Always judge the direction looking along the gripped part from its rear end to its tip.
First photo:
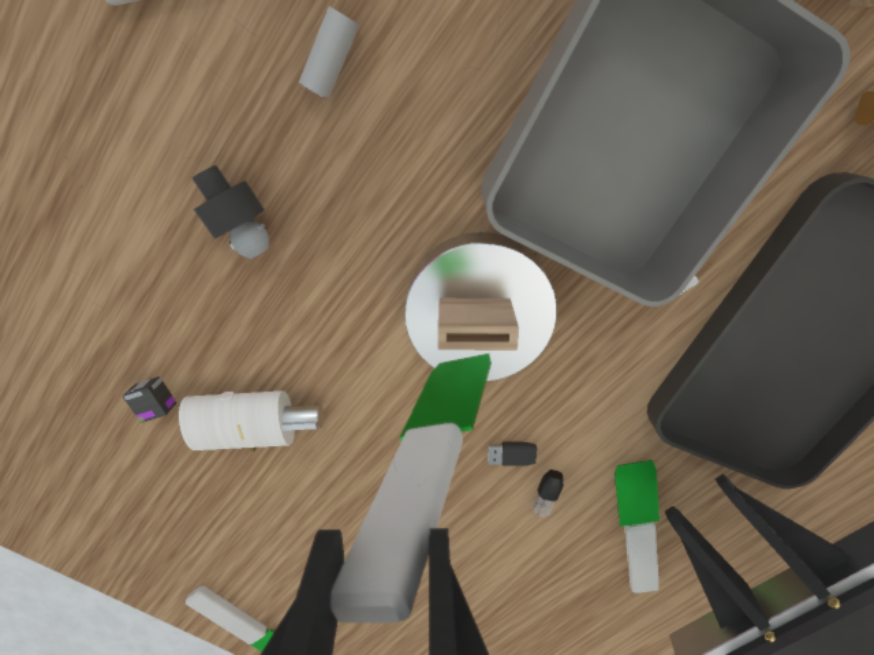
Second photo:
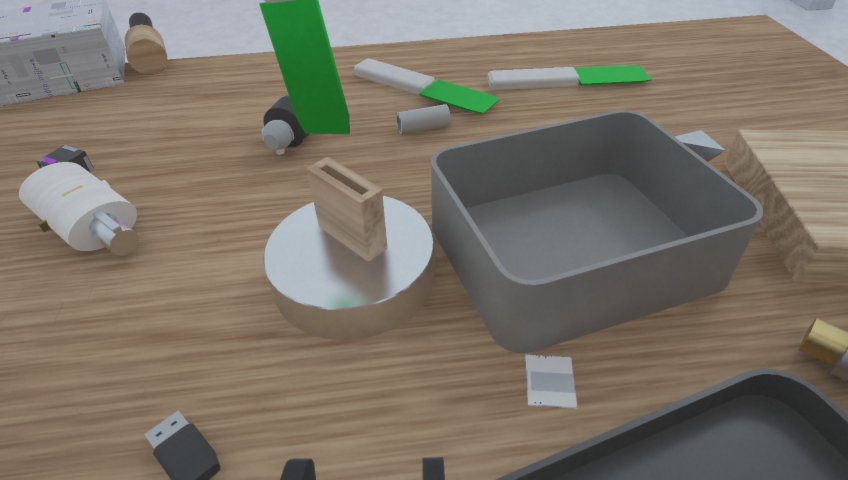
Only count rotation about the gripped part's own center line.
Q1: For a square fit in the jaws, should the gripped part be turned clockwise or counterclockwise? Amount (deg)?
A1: 19° clockwise

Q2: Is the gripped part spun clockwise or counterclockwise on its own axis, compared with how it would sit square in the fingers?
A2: counterclockwise

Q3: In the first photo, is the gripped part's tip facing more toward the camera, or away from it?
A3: away
